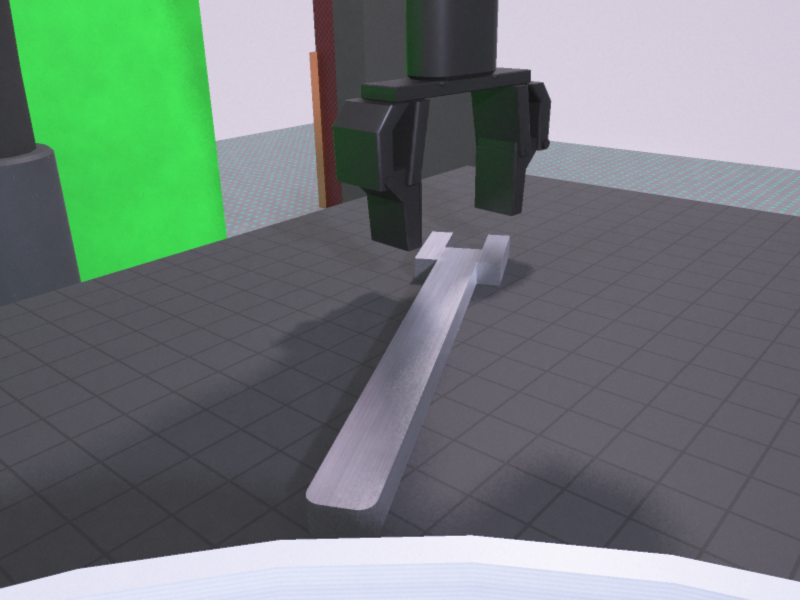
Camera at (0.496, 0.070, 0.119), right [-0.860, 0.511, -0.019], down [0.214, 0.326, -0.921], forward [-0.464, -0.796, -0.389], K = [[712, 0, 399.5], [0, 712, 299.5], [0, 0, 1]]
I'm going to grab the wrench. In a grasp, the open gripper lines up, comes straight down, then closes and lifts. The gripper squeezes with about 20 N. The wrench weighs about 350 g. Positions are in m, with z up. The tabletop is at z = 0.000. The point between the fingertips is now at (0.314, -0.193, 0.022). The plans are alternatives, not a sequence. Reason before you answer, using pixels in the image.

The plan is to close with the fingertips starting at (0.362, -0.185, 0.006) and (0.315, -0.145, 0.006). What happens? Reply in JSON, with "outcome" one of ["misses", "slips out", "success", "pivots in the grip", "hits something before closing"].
Open fingertips: (369, 283) and (513, 289)
Their height above the table: 0.006 m
Way in: clear.
The fingers overlap it by 0.005 m from their tips.
Width at the pads: 0.018 m
Once gripped, the pads press on it head-on.
Weight: about 350 g
Center of mass: (433, 322), 0.036 m horizontally from the middle of where it's gripped
The pads can hold that.
Answer: {"outcome": "success"}

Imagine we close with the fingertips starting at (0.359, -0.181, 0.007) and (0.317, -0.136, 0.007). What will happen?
Open fingertips: (379, 282) and (524, 295)
Their height above the table: 0.007 m
Way in: clear.
The fingers overlap it by 0.004 m from their tips.
Width at the pads: 0.018 m
Once gripped, the pads press on it head-on.
Weight: about 350 g
Center of mass: (433, 322), 0.031 m horizontally from the middle of where it's gripped
The pads can hold that.
Answer: It's held firmly, and lifts cleanly.

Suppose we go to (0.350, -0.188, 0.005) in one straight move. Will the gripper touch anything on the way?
Path of the gripper's tip: (450, 225) to (390, 278)
Height above the table: 0.022 m to 0.005 m
After 0.027 m, a finger hits the wrench at (448, 241).
Answer: Yes.
